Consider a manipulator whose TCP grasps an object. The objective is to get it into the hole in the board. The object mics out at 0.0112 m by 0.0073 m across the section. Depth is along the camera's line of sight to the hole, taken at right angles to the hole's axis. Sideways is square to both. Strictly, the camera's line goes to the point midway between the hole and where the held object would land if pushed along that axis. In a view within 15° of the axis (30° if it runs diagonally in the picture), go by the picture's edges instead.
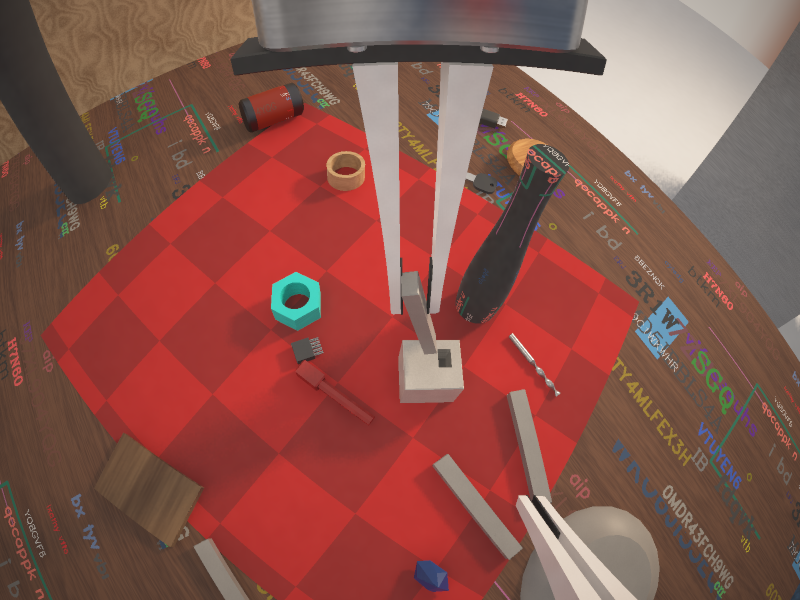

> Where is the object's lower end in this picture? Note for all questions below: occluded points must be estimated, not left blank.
(430, 345)

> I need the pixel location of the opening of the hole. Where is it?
(444, 358)

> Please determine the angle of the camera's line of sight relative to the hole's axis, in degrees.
23°

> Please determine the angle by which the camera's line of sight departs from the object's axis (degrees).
20°

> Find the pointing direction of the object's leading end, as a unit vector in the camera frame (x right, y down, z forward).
[0.17, 0.42, 0.89]

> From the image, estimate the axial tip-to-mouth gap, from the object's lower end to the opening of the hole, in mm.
8.3 mm

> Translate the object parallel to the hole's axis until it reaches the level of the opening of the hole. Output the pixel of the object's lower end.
(428, 350)

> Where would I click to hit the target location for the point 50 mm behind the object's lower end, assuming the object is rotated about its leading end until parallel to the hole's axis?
(445, 306)

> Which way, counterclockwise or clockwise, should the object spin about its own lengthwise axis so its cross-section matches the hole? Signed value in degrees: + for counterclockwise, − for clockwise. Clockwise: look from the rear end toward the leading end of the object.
+1

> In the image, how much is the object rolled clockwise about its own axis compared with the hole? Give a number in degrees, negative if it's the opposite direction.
+1

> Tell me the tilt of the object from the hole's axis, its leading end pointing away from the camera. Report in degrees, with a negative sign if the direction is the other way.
+8

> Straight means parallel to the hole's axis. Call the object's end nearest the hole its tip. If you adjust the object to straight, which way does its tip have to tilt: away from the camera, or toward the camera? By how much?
Toward the camera, 8 degrees

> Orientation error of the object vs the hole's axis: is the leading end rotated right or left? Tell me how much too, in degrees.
right, 12°

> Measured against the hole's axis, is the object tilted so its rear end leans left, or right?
left
